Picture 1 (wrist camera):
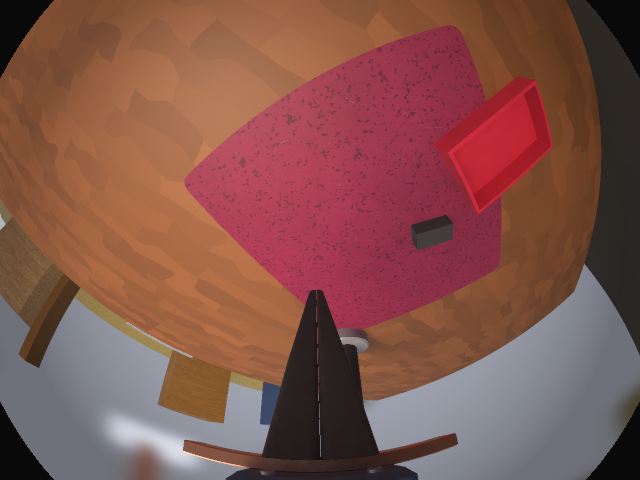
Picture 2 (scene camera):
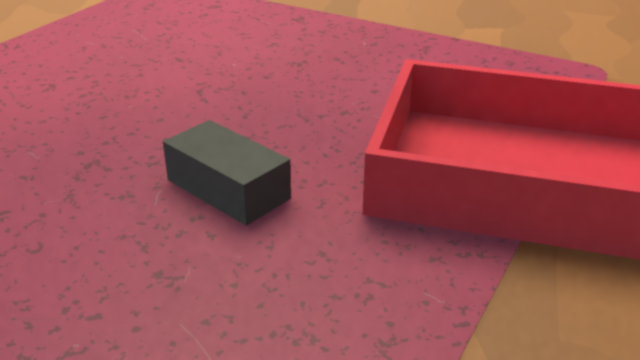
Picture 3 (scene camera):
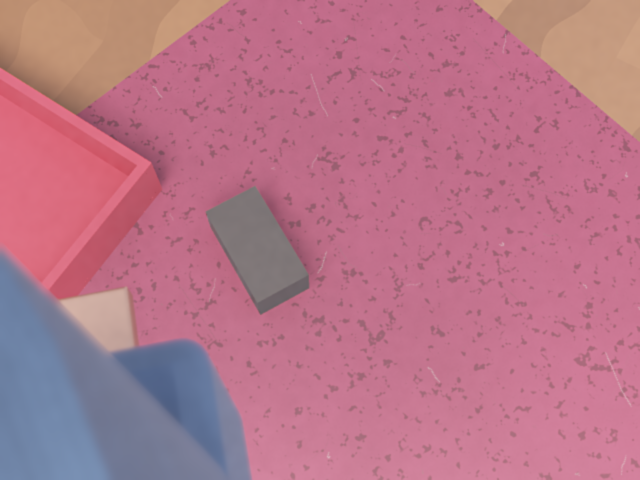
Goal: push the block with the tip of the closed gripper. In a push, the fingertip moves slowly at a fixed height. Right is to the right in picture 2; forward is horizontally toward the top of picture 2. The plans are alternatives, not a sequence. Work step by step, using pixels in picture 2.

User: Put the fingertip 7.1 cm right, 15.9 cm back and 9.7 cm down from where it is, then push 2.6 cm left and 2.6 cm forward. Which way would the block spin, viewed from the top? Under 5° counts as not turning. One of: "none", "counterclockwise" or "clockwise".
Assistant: Center of mass: (226, 169)
Path: (316, 223) to (245, 181)
The line of the push goes through the center of mass.
That leaves almost no lever to turn it.
Answer: none

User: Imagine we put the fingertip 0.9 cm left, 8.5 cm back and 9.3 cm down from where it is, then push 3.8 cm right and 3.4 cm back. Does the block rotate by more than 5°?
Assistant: Center of mass: (226, 169)
Path: (125, 109) to (205, 150)
The line of the push goes through the center of mass.
That leaves almost no lever to turn it.
Answer: No
